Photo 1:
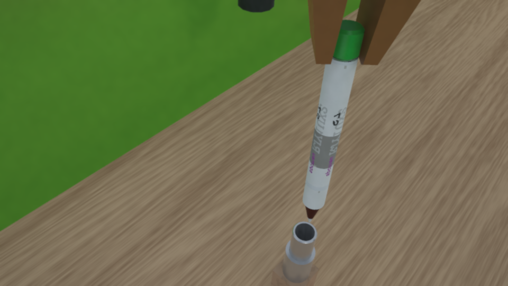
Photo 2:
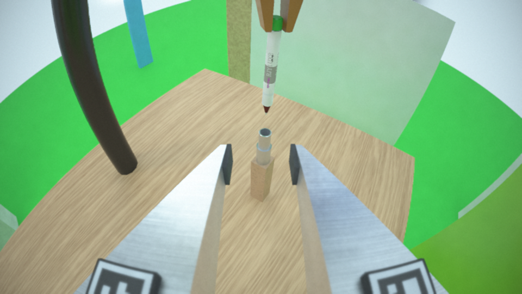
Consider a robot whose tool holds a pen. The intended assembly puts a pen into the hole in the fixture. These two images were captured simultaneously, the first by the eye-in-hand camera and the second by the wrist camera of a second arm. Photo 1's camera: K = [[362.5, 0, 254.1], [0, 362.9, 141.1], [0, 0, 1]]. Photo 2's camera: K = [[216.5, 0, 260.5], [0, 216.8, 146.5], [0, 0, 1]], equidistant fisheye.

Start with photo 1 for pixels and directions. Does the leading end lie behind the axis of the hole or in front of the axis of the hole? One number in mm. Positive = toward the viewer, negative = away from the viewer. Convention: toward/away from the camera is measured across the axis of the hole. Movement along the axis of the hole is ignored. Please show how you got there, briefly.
Photo 1: leading end at [309, 221], hole at [304, 231]
Photo 2: leading end at [265, 114], hole at [265, 132]
Let g be the gap along the axis, d the offset away from photo 1's camera, and s the offset to the right in photo 1
s ≈ 1.0 mm
In photo 1 it looks 5.6 mm out along the axis: 0.52 g + 0.85 d = 5.6
In photo 2 it looks 18.0 mm out along the axis: 0.72 g - 0.7 d + 0.03 s = 18.0
Solving: g = 19.7 mm, d = -5.4 mm
Answer: 5.4
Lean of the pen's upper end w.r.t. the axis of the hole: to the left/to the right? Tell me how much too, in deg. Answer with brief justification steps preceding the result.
Leading end at [309, 221]
50 mm back along its center line: [323, 149]
If it were straight, that would be at [325, 156]
The difference has a component of 2.9 px to the left
At about 2.45 px/mm, that's 2.9 / 2.45 = 1.2 mm
Its upper end leans asin(1.2 / 50) = 1° that way, so its leading end points to the right
Answer: 1° left
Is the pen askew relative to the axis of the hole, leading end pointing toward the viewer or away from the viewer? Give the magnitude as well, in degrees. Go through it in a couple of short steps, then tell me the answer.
If it were straight, the pen would be seen about 33° from end-on
It's seen about 38° from end-on
Its upper end leans 38 - 33 = 5° away from the viewer, so its leading end points toward the viewer
Answer: 5° toward
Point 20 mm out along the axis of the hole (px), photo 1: [309, 212]
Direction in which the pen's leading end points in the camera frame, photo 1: [-0.02, 0.75, 0.66]
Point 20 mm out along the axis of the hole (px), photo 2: [266, 118]
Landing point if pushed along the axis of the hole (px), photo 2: [264, 128]
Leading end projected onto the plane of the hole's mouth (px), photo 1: [304, 240]
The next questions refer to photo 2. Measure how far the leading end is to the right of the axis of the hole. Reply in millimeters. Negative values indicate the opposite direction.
-0.8
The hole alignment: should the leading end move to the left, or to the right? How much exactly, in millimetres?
0.8 mm right
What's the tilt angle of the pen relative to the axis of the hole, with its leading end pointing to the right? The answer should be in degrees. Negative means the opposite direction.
-1
